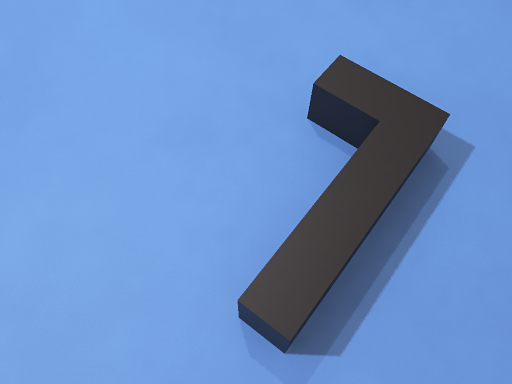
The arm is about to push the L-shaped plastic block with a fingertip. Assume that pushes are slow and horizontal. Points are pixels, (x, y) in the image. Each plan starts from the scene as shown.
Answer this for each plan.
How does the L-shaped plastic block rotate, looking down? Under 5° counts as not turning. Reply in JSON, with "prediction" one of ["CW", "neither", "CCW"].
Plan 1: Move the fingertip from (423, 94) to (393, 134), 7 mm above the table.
{"prediction": "neither"}
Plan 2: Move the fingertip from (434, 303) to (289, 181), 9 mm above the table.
{"prediction": "CW"}
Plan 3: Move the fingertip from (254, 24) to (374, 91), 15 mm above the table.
{"prediction": "CW"}
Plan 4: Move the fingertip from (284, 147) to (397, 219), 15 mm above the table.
{"prediction": "CCW"}
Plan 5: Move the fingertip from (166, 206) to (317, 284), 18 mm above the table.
{"prediction": "CCW"}
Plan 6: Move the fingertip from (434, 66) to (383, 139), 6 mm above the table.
{"prediction": "neither"}
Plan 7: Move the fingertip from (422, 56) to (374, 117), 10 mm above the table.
{"prediction": "neither"}
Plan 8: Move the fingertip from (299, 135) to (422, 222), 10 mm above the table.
{"prediction": "CW"}
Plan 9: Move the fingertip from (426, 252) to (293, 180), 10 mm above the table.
{"prediction": "CW"}
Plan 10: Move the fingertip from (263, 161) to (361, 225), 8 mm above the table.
{"prediction": "CCW"}
